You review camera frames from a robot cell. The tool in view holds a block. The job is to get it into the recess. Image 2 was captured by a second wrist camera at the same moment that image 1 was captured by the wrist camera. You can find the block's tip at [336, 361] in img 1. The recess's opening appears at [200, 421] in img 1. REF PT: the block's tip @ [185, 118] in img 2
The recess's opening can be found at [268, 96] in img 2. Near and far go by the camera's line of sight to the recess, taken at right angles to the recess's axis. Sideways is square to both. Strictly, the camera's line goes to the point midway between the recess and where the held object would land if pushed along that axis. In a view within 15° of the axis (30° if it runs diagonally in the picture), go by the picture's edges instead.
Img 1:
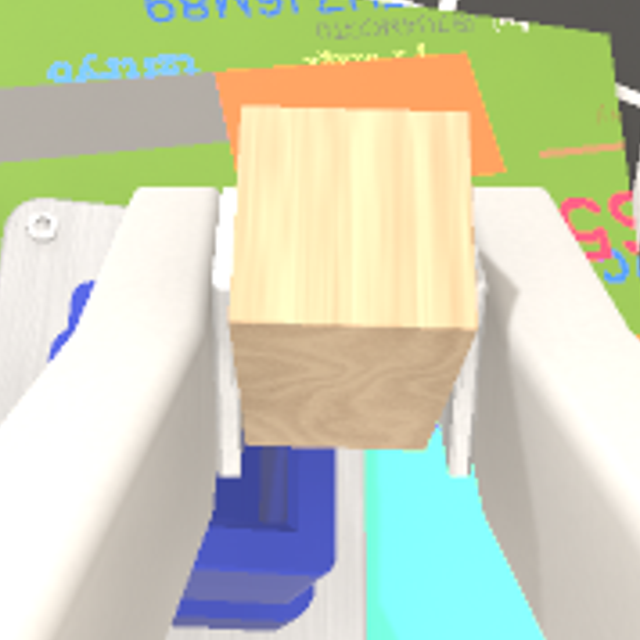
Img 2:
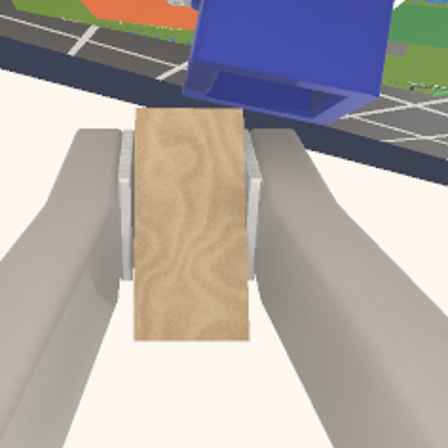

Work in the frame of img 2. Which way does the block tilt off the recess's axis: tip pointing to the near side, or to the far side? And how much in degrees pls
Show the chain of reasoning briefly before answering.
If it were straight, the block would be seen about 80° from end-on
It's seen about 78° from end-on
Its rear end leans 80 - 78 = 2° to the near side, so its tip points to the far side
Answer: far side, 2°
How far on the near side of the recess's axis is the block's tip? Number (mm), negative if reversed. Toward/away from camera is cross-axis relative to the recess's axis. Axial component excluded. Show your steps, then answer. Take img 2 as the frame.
Img 2: tip at [185, 118], recess at [268, 96]
Img 1: tip at [336, 361], recess at [200, 421]
Let g be the gap along the axis, d the offset away from img 2's camera, and s the offset to the right in img 2
s ≈ -14.9 mm
In img 2 it looks 7.1 mm out along the axis: 0.97 g + 0.23 d + 0.01 s = 7.1
In img 1 it looks 12.6 mm out along the axis: 0.31 g + 0.85 d - 0.43 s = 12.6
Solving: g = 6.3 mm, d = 5.0 mm
Answer: -5.0
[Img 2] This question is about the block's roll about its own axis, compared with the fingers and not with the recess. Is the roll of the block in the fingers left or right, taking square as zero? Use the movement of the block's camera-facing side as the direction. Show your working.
Across its tip, its midline runs from [135, 118] to [235, 119]
Square in the fingers, that would run from [135, 118] to [235, 118]
So it's rolled about 2° right
Answer: right
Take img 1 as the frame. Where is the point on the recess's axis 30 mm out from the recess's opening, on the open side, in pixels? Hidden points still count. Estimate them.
[244, 327]
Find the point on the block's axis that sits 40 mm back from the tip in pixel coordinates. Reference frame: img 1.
[353, 215]
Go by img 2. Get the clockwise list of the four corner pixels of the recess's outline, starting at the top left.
[220, 72], [339, 96], [308, 116], [208, 96]
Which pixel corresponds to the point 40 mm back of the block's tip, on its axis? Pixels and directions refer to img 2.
[187, 329]
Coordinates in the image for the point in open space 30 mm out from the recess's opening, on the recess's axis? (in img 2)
[239, 254]
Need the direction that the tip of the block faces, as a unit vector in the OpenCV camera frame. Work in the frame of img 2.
[0.00, -0.98, 0.20]
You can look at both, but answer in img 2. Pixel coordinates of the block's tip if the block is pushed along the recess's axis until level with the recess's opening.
[191, 88]
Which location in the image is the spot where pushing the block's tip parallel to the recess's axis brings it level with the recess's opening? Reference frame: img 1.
[324, 379]
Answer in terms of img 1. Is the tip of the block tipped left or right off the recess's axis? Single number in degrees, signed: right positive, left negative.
9
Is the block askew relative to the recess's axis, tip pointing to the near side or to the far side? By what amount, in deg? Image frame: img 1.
far side, 8°
